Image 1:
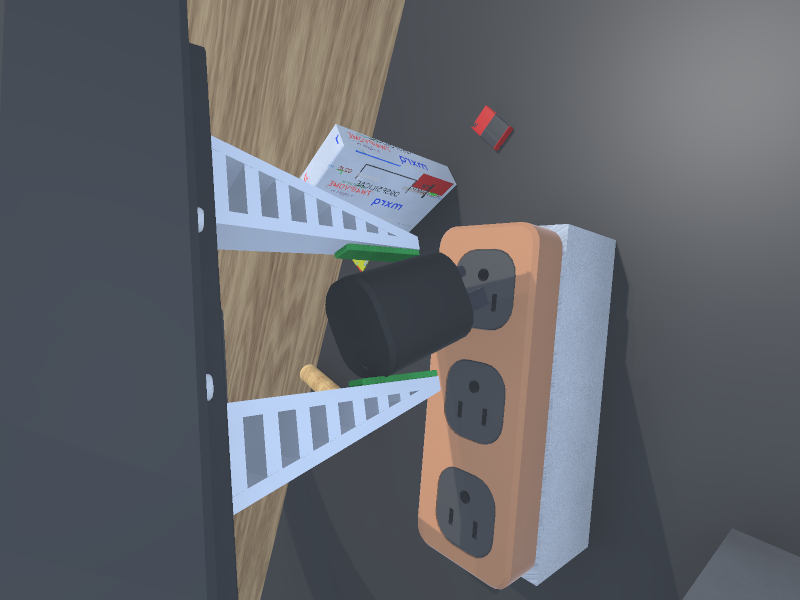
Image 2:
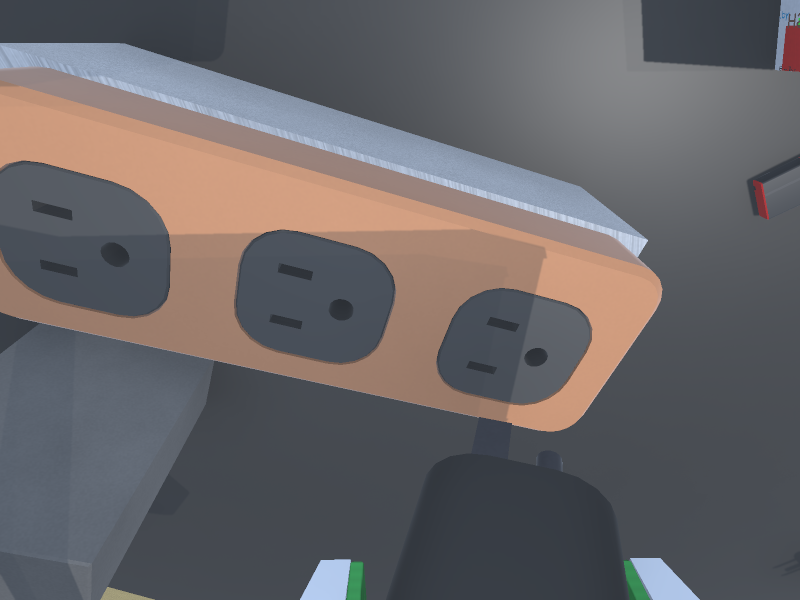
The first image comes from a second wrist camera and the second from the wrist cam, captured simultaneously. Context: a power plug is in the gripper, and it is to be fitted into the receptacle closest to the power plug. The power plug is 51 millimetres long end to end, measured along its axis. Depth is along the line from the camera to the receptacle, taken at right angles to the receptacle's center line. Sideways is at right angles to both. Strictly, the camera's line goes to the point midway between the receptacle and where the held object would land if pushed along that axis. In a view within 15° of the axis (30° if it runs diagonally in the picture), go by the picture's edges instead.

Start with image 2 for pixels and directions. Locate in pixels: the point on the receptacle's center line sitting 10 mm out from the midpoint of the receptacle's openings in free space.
x=523, y=380

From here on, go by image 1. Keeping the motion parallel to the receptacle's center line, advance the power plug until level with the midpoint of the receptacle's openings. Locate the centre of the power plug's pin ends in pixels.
x=501, y=289

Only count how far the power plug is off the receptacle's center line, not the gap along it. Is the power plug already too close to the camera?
Yes

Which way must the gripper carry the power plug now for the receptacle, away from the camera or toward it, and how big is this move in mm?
Away from the camera, 9.2 mm.

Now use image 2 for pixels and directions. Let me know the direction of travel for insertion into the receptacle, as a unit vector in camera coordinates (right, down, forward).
[-0.01, -0.51, 0.86]

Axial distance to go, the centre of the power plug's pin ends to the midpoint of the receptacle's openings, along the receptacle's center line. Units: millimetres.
21.1 mm

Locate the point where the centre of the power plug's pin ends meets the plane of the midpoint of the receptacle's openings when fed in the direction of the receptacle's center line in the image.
x=497, y=381

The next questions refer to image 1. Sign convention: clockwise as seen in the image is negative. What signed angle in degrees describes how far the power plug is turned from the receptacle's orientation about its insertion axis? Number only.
17

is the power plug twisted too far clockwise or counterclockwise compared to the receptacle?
counterclockwise

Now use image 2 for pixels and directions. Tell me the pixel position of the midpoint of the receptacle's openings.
x=512, y=351

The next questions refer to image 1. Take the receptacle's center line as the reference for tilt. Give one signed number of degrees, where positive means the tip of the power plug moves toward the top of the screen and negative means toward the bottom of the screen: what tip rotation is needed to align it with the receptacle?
-18

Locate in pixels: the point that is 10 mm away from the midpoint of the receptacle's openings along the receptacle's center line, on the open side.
x=466, y=287

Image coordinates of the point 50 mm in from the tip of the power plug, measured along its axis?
x=359, y=328

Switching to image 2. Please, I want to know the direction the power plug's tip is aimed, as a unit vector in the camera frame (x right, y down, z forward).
[0.29, -0.42, 0.86]

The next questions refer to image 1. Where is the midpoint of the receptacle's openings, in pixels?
x=482, y=289

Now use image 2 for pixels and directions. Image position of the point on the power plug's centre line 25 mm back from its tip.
x=507, y=570

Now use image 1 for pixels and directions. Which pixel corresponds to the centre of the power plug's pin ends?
x=467, y=286

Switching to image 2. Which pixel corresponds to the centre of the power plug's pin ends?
x=518, y=451
